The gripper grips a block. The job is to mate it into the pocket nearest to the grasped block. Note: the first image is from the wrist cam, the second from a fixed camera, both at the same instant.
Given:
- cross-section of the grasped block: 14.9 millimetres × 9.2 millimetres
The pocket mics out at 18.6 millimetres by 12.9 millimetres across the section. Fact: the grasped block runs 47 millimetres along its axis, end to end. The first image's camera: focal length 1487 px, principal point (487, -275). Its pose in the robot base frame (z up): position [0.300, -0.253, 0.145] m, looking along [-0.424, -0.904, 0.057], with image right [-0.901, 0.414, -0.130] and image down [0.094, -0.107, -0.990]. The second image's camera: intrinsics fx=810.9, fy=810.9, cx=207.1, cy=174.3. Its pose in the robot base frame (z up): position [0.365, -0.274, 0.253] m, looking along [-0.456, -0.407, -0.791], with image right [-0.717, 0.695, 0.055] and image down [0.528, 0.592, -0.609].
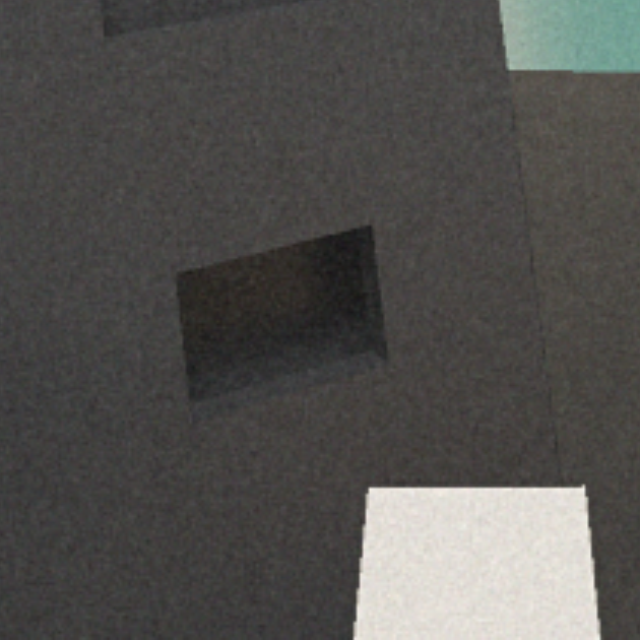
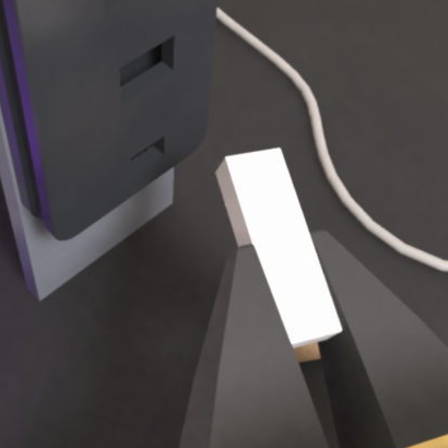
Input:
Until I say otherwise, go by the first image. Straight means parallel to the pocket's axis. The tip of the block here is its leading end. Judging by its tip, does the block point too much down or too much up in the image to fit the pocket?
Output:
up

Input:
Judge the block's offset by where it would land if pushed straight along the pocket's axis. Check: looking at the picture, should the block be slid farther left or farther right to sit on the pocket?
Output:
Farther left

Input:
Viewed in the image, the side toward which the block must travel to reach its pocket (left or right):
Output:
Left

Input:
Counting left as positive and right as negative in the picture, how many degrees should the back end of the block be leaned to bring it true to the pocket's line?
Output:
-22°

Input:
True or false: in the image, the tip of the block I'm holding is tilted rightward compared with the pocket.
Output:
True

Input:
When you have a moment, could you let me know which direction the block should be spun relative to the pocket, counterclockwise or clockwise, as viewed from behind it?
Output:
Counterclockwise

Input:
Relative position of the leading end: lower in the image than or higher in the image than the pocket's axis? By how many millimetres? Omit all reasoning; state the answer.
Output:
7 mm lower

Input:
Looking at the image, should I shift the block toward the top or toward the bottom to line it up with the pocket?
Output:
Shift it toward the top of the image.
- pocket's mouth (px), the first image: (284, 320)
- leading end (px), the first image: (476, 542)
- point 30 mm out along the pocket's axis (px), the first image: (405, 426)
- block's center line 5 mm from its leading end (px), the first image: (476, 599)
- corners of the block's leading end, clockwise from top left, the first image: (368, 486), (584, 484), (582, 597), (371, 598)
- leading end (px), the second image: (247, 159)
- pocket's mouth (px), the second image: (147, 69)
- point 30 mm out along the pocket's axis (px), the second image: (228, 135)
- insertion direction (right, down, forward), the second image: [-0.70, -0.59, 0.41]
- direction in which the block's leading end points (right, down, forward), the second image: [-0.28, -0.91, 0.32]
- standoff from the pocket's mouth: 35 mm
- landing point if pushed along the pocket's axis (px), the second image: (154, 83)
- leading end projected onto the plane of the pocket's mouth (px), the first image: (319, 391)

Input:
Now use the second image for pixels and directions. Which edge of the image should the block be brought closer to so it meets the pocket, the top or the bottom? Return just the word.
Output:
top
